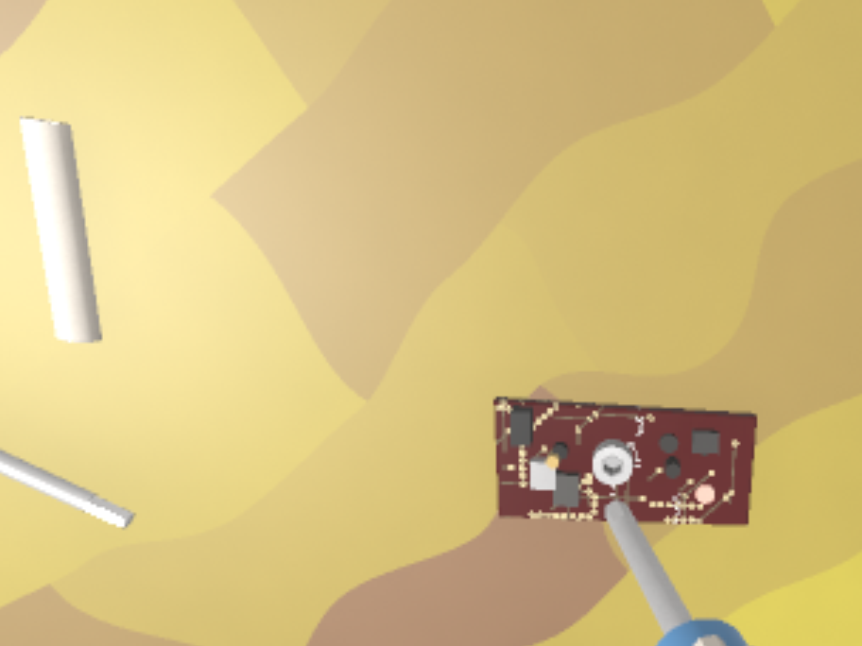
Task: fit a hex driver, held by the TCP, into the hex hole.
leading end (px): (615, 510)
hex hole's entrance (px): (612, 466)
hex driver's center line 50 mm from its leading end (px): (670, 612)
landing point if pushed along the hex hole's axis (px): (619, 436)
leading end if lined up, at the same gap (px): (606, 547)
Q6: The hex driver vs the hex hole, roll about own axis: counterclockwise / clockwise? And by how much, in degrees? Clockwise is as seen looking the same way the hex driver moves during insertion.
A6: Can't tell exactly from this view: somewhere between 7 degrees clockwise and 30 degrees counterclockwise. I'd look again from closer, or from another side.
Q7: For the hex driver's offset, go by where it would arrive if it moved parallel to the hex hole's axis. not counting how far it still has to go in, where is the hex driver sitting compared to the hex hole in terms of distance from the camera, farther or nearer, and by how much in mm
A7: nearer, 9 mm
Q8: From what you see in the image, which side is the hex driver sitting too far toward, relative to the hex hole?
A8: The right
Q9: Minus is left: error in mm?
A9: 2 mm
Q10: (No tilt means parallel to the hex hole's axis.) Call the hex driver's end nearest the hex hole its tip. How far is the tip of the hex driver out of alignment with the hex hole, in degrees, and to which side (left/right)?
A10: 13 degrees, left
